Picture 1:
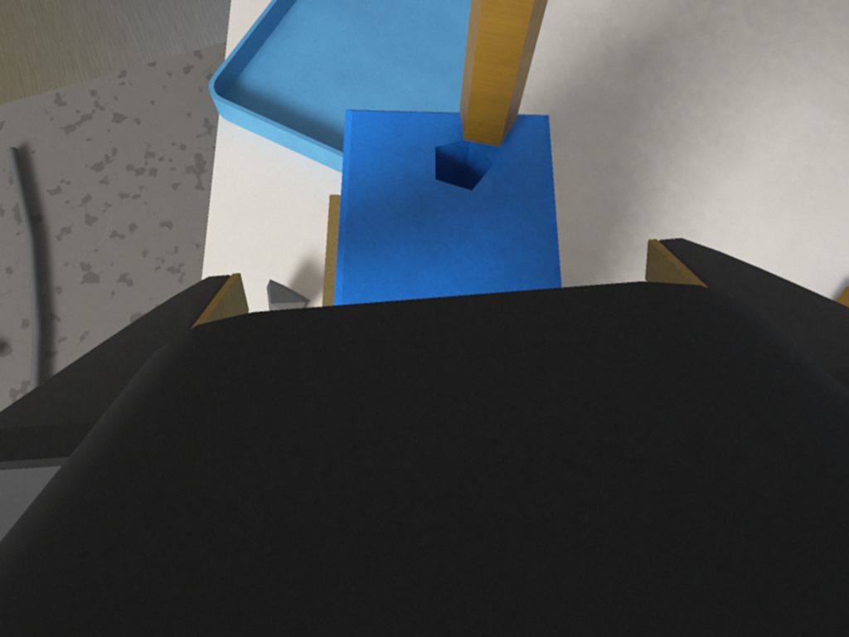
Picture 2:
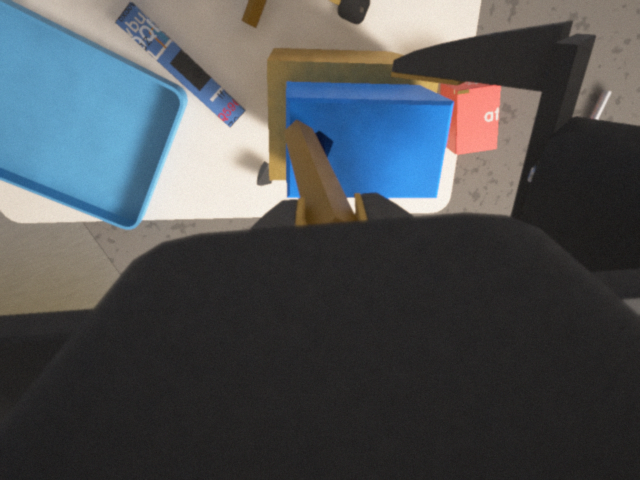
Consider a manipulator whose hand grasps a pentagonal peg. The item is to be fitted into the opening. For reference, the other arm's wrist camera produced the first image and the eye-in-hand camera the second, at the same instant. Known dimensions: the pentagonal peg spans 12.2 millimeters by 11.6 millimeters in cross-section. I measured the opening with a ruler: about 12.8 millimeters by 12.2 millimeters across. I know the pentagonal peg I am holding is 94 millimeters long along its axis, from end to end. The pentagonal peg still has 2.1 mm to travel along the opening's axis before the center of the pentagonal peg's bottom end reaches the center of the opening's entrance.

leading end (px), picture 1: (486, 122)
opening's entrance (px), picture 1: (461, 163)
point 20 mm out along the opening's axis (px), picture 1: (471, 98)
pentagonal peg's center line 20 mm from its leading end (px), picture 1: (498, 57)
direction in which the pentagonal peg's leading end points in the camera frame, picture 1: [-0.01, 0.27, 0.96]
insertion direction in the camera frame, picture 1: [-0.03, 0.34, 0.94]
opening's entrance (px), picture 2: (318, 145)
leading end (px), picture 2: (298, 134)
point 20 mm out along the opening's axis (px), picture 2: (322, 159)
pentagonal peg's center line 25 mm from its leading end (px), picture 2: (304, 152)
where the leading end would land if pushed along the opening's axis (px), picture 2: (298, 133)
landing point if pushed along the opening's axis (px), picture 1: (484, 128)
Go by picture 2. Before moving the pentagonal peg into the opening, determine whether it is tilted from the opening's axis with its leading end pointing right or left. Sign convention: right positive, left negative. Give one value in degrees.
-4
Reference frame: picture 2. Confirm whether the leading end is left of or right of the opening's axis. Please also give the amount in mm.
8.8 mm left
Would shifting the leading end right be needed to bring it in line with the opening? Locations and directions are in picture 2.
yes
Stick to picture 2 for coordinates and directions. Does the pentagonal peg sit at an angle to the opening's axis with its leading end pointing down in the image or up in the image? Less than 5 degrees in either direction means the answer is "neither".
neither
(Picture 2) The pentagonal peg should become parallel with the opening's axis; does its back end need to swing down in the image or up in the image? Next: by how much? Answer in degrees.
1 degree up
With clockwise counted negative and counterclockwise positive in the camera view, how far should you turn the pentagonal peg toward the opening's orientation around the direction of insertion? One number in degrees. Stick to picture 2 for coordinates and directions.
-7°
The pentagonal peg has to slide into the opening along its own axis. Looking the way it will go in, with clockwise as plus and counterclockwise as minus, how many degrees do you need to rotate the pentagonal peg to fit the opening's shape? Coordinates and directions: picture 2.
+7°
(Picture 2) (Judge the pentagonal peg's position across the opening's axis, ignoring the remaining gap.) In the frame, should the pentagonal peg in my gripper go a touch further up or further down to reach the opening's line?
down
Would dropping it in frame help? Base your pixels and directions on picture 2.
Yes
